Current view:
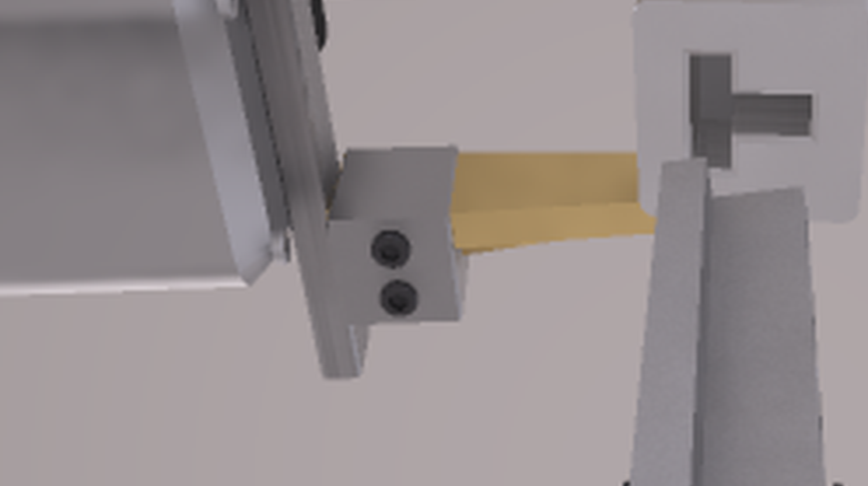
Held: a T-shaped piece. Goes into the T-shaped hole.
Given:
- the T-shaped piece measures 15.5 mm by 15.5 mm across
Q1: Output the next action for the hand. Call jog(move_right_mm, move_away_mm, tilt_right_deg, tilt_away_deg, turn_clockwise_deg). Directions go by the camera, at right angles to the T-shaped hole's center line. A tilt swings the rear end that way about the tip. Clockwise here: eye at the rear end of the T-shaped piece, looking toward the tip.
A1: jog(-0.1, 0.0, -3, 0, 8)
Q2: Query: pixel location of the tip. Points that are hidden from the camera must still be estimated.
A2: (739, 213)
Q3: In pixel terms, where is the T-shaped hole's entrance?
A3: (750, 116)
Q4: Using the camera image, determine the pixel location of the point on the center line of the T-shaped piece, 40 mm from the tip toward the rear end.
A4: (737, 417)
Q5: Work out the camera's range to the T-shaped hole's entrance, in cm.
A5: 19.1 cm
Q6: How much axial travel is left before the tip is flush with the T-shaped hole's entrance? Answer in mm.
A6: 26.3 mm
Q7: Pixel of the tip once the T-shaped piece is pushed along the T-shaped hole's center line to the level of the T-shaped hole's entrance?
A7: (750, 116)
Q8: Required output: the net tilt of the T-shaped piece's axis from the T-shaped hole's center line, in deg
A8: 3 degrees
